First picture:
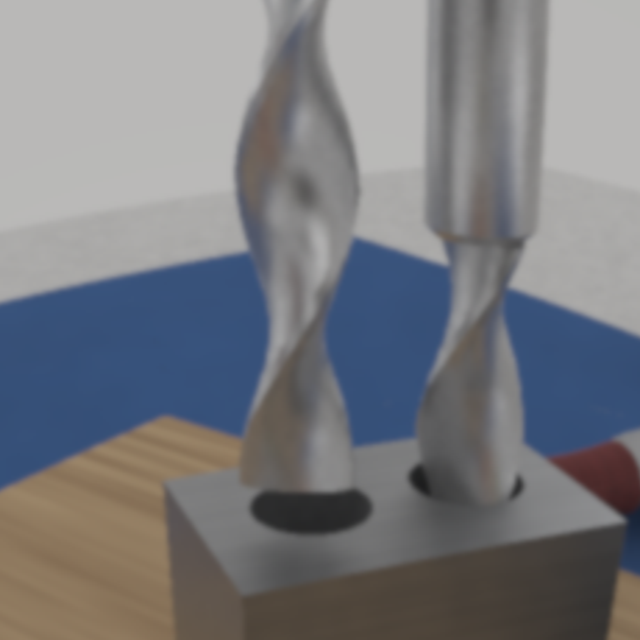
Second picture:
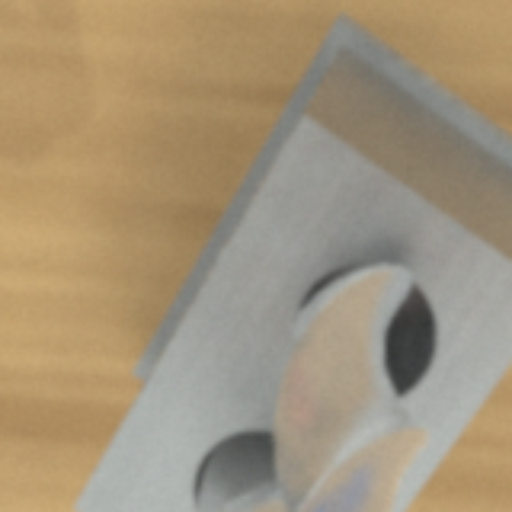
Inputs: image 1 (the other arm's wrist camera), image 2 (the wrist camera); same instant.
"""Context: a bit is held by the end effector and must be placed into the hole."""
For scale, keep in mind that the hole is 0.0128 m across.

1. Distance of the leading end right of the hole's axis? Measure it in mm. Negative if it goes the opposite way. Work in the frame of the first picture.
-1.5
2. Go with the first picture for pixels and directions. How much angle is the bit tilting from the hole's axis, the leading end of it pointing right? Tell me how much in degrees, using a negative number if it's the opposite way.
-0.7
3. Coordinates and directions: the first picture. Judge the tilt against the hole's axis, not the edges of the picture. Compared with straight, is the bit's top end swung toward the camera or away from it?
The top end is swung away from the camera.
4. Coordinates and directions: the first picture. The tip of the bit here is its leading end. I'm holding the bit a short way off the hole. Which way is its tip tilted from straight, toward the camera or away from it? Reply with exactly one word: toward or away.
toward
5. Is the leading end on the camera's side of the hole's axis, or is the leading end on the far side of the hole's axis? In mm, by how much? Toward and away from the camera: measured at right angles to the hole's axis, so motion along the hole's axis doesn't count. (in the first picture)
Camera's side, 3.6 mm
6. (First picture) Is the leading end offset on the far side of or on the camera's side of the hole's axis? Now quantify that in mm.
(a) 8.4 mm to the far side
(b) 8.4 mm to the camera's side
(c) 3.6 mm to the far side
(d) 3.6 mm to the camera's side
d
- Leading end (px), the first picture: (296, 483)
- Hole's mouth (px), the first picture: (311, 506)
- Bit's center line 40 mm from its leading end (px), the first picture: (296, 70)
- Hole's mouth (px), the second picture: (365, 336)
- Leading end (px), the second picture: (351, 306)
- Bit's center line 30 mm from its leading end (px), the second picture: (351, 474)
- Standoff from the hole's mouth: 4.3 mm
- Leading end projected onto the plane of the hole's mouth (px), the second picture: (355, 292)
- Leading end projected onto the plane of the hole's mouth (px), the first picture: (297, 522)
